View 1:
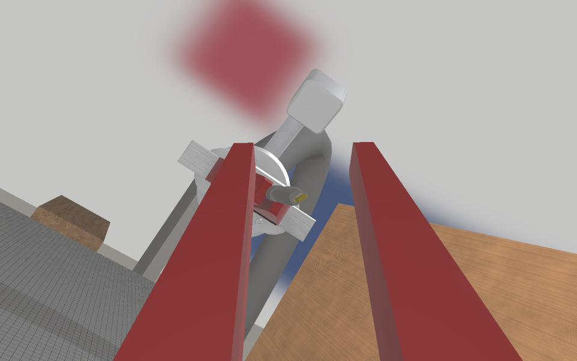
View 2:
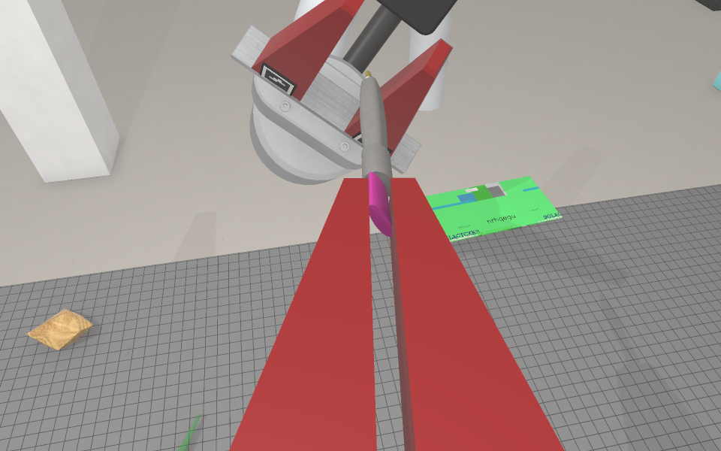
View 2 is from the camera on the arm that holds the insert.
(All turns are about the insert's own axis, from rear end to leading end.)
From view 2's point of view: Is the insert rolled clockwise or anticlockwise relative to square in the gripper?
anticlockwise
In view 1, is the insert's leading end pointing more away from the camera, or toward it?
toward
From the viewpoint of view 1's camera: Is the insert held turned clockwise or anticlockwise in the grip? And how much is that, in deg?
clockwise, 27°
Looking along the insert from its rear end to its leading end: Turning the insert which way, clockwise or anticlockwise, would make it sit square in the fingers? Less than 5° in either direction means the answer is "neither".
clockwise
